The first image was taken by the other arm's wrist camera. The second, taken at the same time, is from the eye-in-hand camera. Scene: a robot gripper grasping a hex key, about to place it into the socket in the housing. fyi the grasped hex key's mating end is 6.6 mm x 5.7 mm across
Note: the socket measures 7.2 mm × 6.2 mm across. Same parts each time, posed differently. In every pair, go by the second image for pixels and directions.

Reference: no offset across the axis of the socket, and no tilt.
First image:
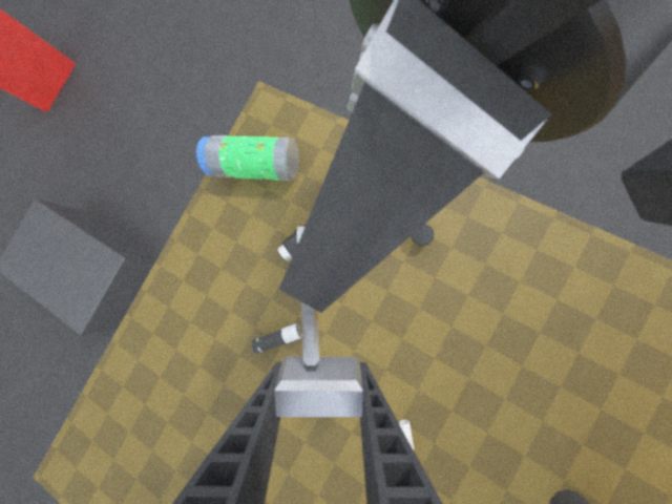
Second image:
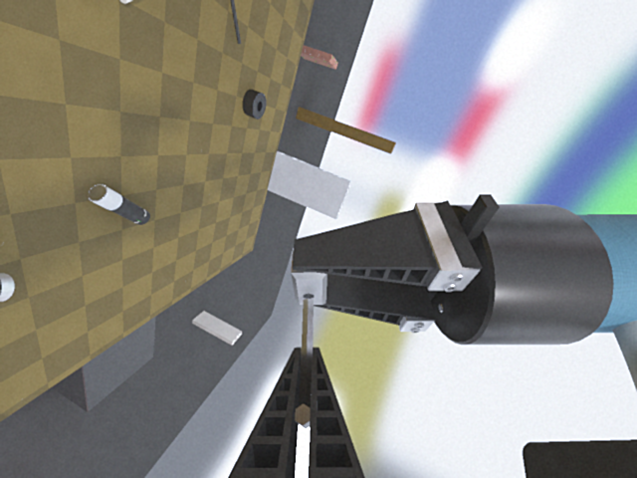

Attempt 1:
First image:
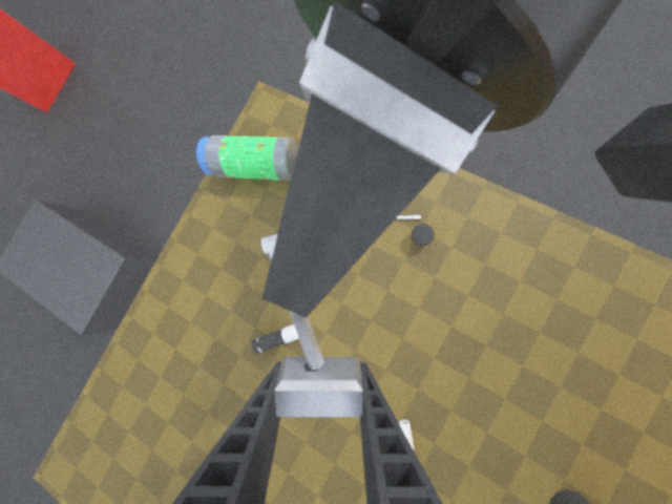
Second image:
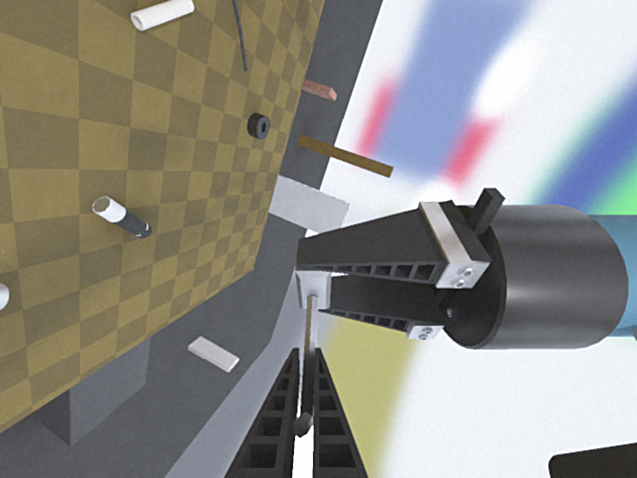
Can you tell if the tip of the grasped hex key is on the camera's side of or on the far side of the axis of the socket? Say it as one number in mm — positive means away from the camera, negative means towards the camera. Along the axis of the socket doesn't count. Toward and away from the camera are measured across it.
-2.5
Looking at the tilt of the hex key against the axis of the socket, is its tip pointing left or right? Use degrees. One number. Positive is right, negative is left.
2
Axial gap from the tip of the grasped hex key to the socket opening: 0.9 mm

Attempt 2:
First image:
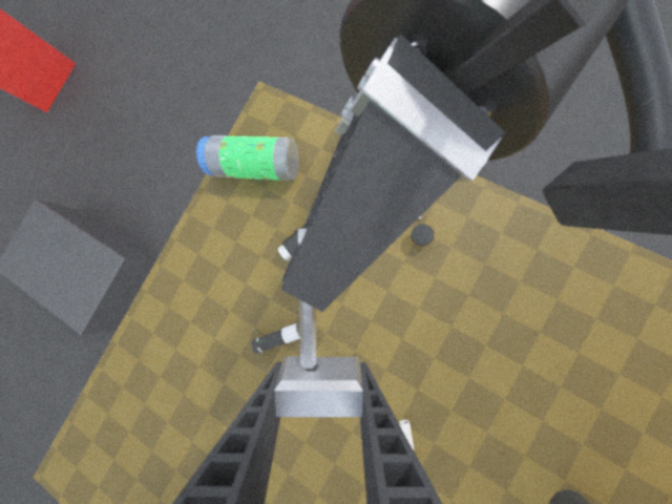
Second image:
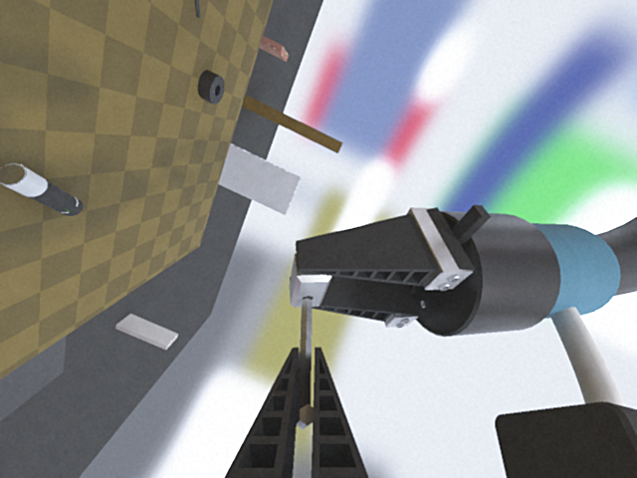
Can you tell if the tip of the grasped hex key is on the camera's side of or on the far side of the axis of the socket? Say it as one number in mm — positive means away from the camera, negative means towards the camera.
1.2
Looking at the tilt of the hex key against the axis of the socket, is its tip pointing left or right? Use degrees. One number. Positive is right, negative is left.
7
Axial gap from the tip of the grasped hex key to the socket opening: 0.5 mm

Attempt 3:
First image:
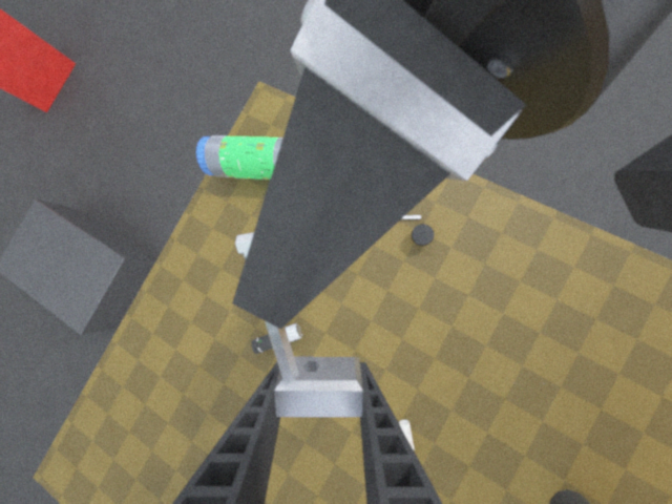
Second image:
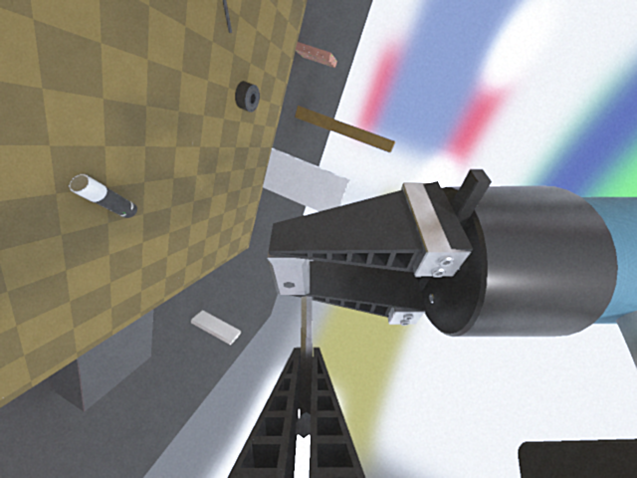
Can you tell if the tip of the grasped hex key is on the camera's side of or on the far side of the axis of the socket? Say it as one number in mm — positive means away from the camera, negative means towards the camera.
6.1
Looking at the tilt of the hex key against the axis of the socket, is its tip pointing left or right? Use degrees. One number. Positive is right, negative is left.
-2
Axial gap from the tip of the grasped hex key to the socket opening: 3.6 mm

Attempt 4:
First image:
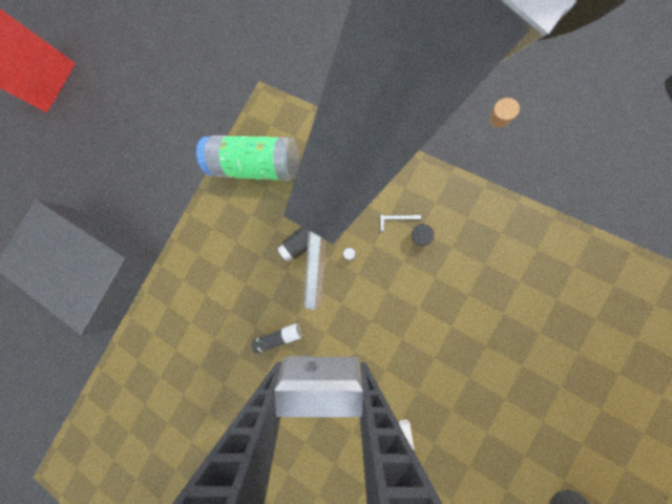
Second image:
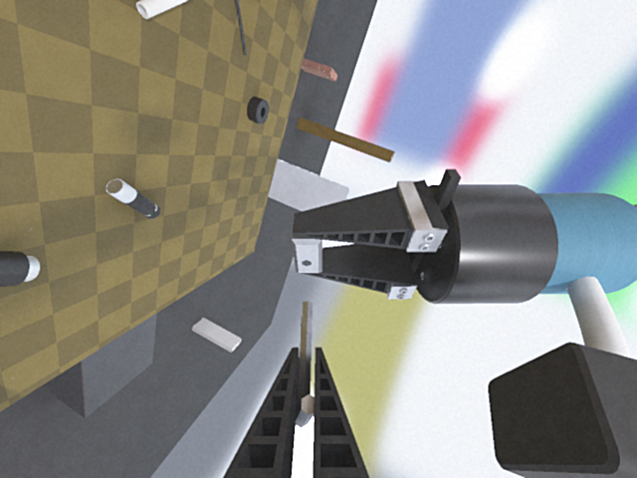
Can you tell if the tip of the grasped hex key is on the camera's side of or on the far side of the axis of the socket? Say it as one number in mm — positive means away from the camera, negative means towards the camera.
-1.2
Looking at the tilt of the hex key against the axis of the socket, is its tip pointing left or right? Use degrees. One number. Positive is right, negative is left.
1
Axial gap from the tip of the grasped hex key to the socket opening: 29.5 mm
